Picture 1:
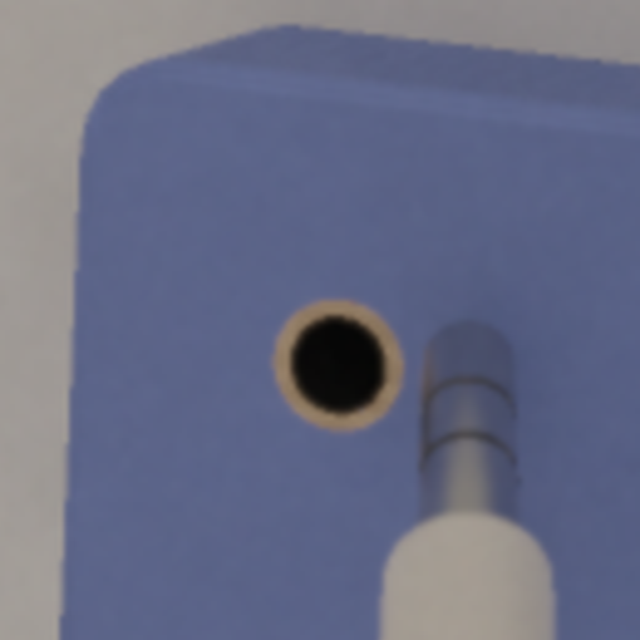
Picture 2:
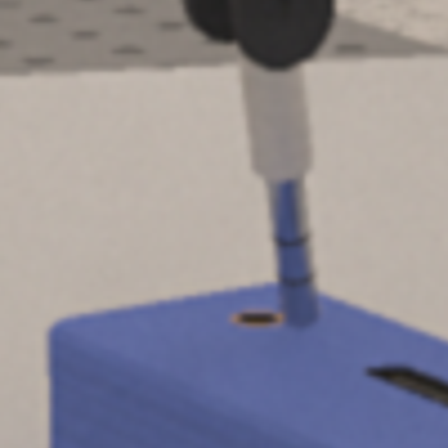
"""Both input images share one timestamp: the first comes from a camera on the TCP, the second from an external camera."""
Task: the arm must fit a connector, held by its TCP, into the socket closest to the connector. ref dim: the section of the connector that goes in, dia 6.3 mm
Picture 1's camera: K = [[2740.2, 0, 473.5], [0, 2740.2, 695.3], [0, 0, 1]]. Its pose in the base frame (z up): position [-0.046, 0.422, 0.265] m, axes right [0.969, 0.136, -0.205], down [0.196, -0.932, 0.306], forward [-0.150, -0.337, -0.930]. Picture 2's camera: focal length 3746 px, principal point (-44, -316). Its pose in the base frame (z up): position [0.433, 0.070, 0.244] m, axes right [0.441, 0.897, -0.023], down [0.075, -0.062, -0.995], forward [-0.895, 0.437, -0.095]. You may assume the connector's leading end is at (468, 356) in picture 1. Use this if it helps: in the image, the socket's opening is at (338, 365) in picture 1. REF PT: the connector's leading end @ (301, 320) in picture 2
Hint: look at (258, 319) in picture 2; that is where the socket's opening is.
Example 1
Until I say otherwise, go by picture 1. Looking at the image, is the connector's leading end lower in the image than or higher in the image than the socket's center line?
Higher

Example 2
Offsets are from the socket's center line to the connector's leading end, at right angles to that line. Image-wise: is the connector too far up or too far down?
Too far up

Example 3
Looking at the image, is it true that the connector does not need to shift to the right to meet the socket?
Yes

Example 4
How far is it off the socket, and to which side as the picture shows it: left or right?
10 mm to the right

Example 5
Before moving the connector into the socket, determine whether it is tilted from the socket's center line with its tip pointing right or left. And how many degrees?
Left, 11.4°

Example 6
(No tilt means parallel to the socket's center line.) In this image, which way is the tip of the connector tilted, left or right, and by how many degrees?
Left, 11.4 degrees

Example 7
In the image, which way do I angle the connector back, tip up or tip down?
Tip down

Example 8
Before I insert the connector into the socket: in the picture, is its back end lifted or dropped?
Dropped
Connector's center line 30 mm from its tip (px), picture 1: (467, 586)
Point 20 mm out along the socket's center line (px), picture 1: (259, 426)
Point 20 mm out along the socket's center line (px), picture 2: (256, 199)
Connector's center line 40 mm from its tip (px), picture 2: (276, 110)
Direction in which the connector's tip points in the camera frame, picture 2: [0.14, 0.90, 0.41]
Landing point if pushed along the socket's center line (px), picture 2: (301, 329)
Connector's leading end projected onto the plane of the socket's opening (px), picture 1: (473, 351)

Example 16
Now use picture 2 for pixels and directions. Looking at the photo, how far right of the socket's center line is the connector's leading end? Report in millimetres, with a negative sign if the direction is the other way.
+7

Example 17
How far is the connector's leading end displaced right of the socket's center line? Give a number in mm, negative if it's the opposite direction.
+7

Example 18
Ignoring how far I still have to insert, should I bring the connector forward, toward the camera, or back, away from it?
I should bring it back.

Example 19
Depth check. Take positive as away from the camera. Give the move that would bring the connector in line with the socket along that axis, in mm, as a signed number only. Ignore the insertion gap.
+7
